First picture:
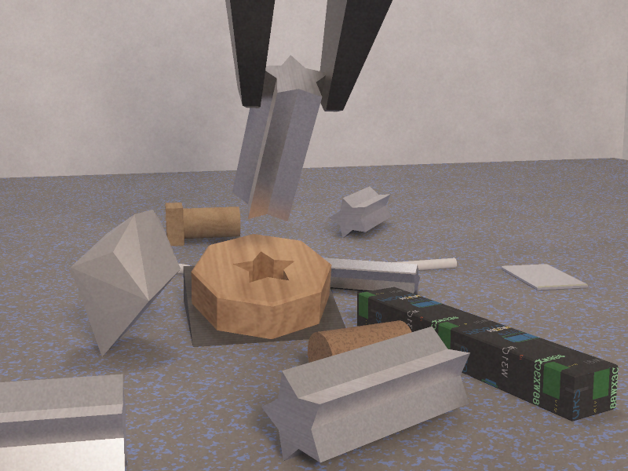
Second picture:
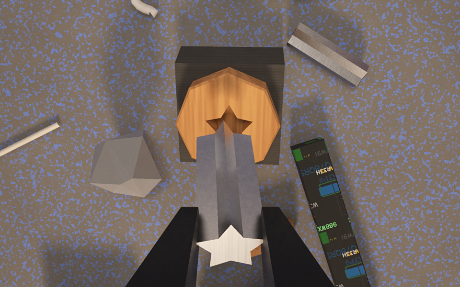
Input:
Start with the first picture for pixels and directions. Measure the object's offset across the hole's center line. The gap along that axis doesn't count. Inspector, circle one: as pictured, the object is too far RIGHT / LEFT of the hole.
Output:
Left
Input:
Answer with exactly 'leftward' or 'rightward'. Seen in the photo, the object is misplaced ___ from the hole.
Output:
leftward
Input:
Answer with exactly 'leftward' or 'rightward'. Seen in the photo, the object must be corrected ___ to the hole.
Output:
rightward
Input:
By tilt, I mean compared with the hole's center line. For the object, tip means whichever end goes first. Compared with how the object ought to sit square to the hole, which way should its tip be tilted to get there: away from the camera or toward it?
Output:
Toward it
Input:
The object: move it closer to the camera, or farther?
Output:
Closer
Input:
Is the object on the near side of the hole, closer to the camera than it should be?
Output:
No
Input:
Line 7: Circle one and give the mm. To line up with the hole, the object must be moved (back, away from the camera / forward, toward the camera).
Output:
Forward, toward the camera, 3 mm
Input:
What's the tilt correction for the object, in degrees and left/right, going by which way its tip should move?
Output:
9° right
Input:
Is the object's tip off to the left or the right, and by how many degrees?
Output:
The left, 9°
